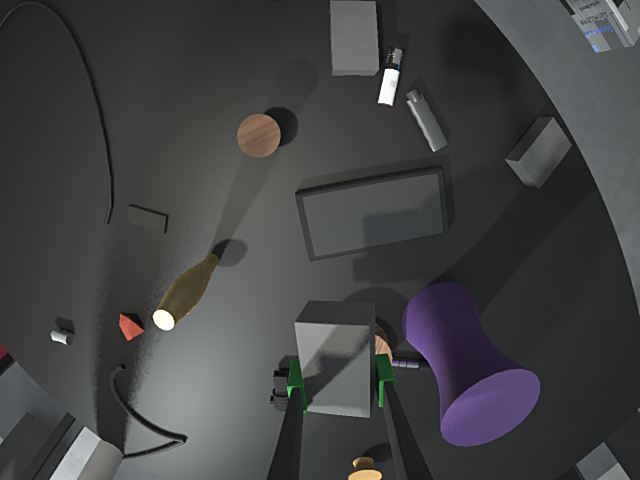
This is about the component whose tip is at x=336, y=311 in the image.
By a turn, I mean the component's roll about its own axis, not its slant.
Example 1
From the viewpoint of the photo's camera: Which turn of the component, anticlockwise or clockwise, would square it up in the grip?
Anticlockwise
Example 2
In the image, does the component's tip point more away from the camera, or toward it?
Toward
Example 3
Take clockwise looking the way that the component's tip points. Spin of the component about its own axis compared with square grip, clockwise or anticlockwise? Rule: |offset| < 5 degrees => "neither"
Anticlockwise
